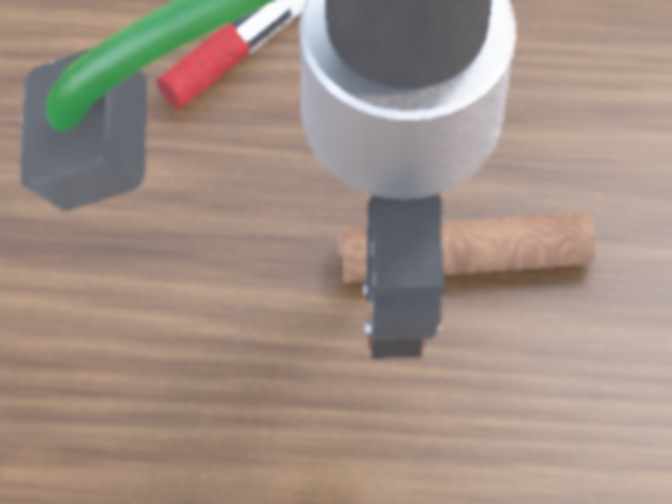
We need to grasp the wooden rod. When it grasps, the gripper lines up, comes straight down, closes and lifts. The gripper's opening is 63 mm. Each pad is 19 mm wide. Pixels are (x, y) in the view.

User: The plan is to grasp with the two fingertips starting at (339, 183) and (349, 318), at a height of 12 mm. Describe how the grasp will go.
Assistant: It's held firmly, and lifts cleanly.
